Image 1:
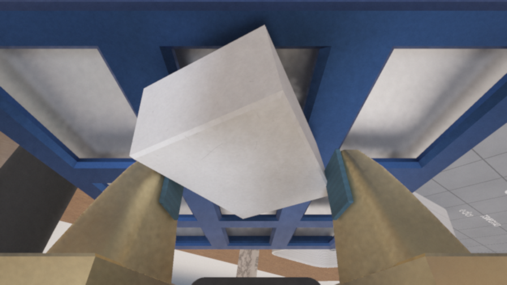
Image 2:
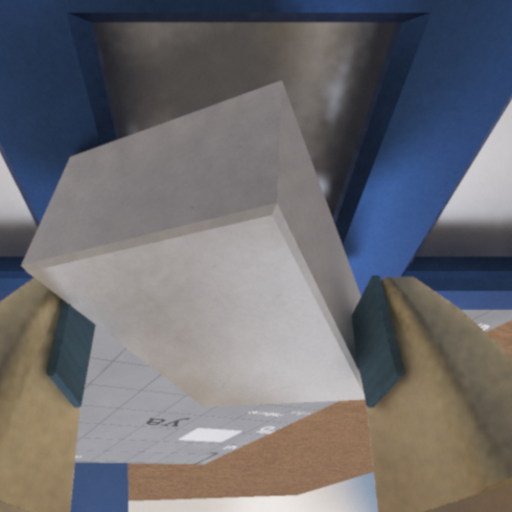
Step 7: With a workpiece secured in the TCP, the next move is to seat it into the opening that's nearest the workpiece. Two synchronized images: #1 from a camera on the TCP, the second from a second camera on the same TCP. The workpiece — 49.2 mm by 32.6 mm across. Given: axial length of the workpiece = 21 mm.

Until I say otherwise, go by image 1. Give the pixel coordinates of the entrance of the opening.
(246, 125)
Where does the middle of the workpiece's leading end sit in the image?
(246, 119)
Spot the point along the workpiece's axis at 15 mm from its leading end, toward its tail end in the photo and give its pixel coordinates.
(251, 160)
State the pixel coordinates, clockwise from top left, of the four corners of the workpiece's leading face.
(148, 87), (262, 27), (313, 140), (238, 166)
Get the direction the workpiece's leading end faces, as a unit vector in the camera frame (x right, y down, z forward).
[-0.11, -0.81, 0.57]
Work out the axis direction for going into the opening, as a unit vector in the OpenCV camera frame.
[0.00, -0.82, 0.57]
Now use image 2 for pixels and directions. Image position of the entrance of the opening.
(237, 197)
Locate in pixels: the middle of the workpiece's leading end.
(237, 234)
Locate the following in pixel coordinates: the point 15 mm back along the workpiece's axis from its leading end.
(229, 309)
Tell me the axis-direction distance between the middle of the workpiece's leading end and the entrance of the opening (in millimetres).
2.9
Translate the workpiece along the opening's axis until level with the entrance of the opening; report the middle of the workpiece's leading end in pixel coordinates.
(236, 222)
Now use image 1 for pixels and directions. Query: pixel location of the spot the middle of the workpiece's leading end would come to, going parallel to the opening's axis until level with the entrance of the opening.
(246, 112)
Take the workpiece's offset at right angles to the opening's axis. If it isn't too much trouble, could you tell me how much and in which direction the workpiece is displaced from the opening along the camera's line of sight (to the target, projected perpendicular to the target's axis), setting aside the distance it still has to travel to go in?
6.2 mm toward the camera
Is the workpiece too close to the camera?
Yes.
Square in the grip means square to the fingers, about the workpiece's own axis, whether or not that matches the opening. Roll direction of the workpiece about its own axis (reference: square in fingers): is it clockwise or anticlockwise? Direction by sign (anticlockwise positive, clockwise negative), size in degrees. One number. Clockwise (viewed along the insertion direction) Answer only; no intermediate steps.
+26
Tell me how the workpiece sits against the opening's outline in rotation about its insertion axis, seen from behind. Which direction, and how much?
Counterclockwise, 26 degrees
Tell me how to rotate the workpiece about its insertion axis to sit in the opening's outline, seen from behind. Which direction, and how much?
Clockwise, 26 degrees
